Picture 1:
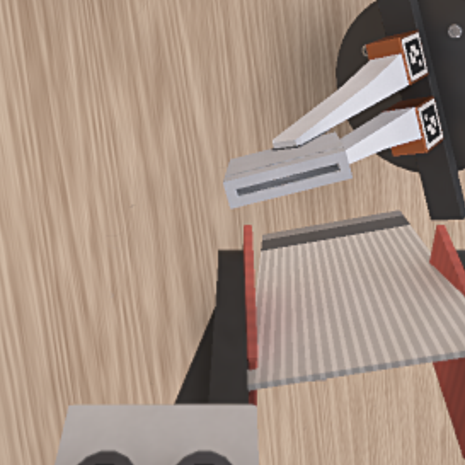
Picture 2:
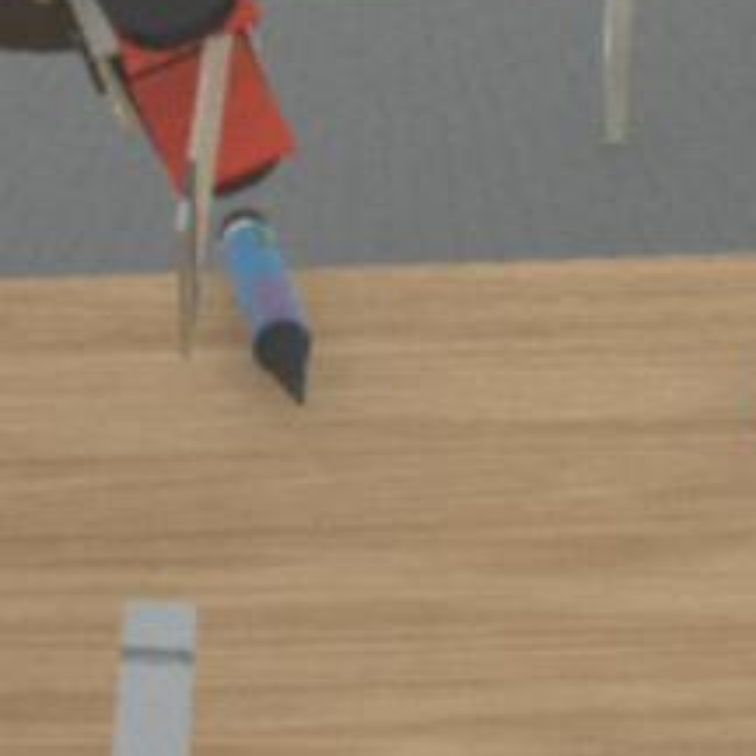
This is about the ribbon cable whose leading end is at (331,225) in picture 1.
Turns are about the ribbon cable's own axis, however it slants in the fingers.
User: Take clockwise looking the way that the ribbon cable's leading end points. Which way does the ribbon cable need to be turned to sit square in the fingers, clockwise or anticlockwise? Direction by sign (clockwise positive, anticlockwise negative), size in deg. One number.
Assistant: 12
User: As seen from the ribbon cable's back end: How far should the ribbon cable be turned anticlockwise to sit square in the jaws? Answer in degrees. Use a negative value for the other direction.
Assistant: -12
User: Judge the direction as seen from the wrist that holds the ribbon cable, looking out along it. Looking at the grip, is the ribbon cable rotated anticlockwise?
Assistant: yes
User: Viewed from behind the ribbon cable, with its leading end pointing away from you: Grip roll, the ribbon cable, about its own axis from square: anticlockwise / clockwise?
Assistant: anticlockwise
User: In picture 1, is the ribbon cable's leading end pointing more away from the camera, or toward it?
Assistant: away
